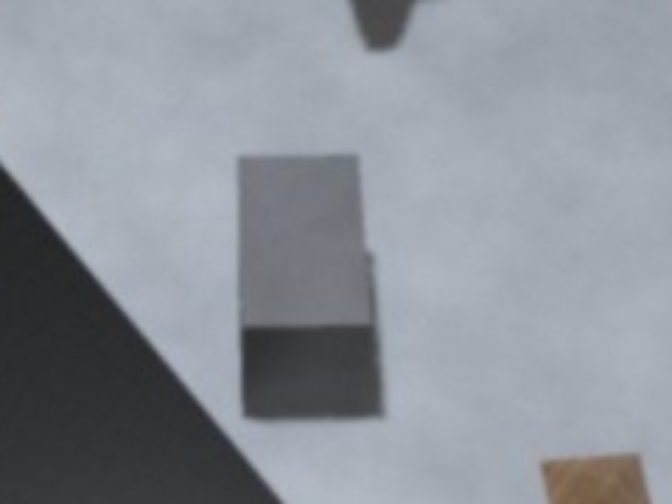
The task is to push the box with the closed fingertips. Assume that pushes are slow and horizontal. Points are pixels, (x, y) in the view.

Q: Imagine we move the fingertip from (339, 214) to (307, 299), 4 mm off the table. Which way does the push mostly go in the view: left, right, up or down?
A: down

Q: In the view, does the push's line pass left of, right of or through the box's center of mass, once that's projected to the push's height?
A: Through it

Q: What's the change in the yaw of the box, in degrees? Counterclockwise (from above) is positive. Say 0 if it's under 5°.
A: 0
